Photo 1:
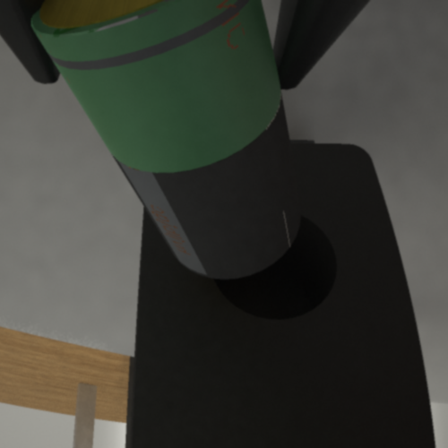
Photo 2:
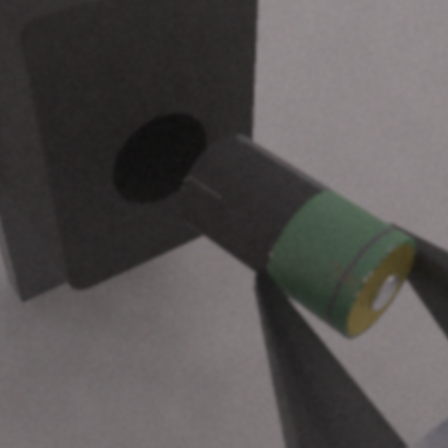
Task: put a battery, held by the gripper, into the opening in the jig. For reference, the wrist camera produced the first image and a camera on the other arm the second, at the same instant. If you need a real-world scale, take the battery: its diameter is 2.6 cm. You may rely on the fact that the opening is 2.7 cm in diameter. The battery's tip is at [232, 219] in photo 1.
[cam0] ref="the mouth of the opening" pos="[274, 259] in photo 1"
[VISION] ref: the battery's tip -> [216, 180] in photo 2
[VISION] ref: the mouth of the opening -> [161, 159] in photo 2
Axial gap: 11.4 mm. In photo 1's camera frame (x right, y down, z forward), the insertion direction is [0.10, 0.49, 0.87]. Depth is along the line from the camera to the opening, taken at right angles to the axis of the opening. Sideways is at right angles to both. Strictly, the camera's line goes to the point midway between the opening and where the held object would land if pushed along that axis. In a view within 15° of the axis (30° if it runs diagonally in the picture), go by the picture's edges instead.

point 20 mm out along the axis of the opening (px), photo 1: [286, 200]
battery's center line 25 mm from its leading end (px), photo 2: [293, 231]
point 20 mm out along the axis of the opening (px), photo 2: [204, 206]
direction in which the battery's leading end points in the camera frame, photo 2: [-0.72, -0.50, 0.49]
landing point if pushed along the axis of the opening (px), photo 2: [192, 155]
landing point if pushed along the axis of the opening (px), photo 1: [231, 250]

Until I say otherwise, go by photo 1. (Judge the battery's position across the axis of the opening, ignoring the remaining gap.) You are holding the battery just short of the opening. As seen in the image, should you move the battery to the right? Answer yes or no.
Yes

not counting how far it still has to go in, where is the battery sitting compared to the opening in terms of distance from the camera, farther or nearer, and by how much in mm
farther, 1.0 mm

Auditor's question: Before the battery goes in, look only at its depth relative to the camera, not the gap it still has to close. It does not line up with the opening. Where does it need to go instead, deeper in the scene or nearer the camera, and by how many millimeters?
Nearer the camera, 1.0 mm

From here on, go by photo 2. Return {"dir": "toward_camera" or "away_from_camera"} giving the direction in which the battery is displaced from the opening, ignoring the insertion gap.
{"dir": "away_from_camera"}
